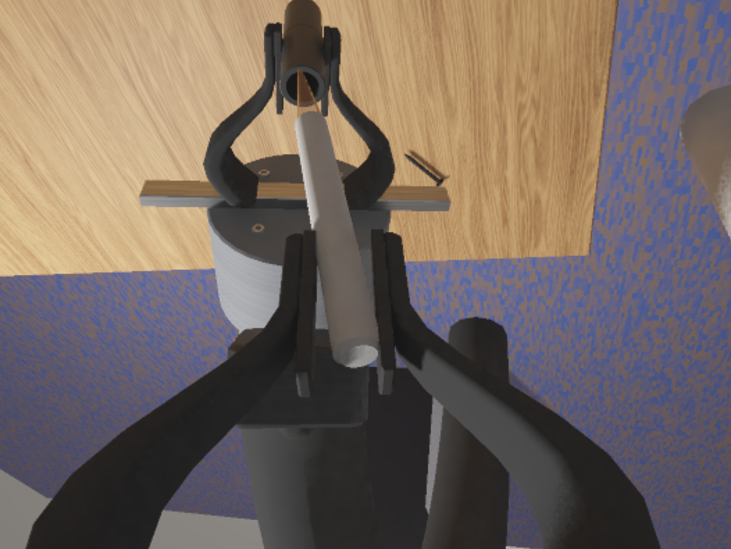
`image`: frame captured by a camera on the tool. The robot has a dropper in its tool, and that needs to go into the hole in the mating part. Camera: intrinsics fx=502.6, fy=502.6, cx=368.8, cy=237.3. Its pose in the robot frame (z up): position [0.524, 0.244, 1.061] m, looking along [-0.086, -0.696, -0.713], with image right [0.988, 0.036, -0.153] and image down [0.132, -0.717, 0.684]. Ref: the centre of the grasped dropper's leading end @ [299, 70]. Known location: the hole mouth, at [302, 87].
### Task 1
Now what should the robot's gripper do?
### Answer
Tilt the dropper's tail end 6 deg left, pivoting on its leading end. Shift the dropper 7.4 mm farther from the camera. Then guide it straight in.
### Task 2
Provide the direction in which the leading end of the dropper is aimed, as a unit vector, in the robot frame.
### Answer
[-0.34, 0.00, -0.94]
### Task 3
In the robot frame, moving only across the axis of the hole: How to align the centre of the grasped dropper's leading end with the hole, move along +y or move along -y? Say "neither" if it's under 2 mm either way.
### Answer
-y
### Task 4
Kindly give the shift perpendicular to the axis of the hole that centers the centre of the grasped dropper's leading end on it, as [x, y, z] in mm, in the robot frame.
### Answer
[0.4, -7.4, -0.2]
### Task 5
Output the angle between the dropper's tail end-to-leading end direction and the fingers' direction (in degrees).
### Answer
8 deg
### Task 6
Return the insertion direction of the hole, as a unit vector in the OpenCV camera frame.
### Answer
[-0.09, -0.70, 0.70]
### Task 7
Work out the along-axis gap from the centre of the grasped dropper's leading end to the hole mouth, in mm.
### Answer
4.0 mm
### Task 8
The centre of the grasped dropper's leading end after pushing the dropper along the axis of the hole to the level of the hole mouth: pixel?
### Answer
[299, 64]
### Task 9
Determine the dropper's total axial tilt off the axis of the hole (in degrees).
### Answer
6 deg
